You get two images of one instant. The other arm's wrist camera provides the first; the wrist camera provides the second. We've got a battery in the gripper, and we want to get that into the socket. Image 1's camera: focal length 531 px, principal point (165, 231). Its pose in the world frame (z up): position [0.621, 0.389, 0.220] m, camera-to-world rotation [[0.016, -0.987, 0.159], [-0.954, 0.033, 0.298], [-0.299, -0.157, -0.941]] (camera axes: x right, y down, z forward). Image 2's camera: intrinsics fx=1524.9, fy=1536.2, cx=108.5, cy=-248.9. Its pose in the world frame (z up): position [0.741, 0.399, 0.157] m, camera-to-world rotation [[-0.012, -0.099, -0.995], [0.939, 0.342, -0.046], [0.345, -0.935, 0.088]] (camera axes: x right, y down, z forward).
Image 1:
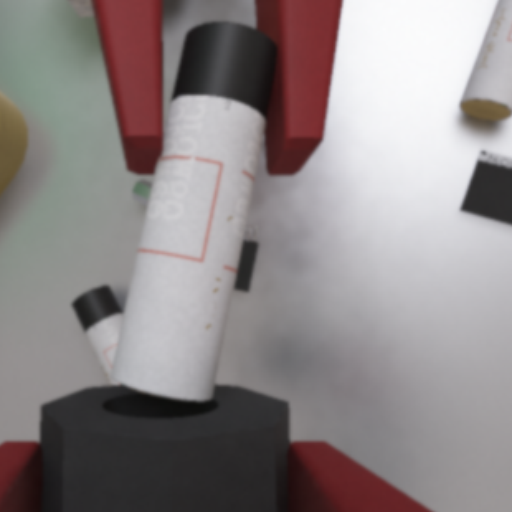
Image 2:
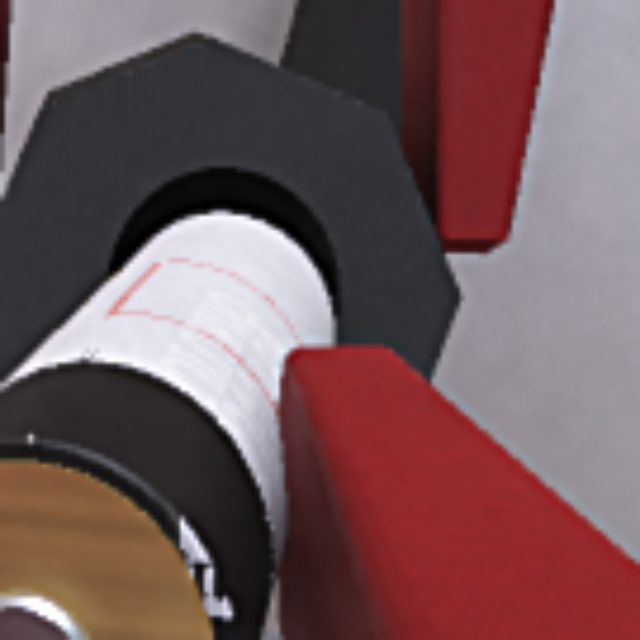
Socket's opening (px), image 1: (160, 403)
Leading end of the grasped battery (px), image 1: (160, 387)
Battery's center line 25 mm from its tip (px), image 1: (189, 249)
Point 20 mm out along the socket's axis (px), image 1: (160, 286)
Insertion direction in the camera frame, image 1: [0.00, 1.00, -0.10]
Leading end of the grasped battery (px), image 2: (224, 325)
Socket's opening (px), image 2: (223, 288)
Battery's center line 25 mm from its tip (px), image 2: (177, 408)
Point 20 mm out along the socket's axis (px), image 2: (246, 339)
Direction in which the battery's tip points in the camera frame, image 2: [0.20, 0.14, 0.97]
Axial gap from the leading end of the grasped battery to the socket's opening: 0.2 cm
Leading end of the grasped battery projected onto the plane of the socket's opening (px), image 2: (222, 320)
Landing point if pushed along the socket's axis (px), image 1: (160, 400)

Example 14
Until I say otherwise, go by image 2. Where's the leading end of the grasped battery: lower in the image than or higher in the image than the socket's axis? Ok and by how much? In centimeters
0.3 cm lower

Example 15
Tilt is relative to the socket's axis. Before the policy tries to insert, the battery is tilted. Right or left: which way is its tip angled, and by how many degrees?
Right, 12 degrees

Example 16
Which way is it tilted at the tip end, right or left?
right

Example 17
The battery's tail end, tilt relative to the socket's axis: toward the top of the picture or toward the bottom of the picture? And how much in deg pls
1° down
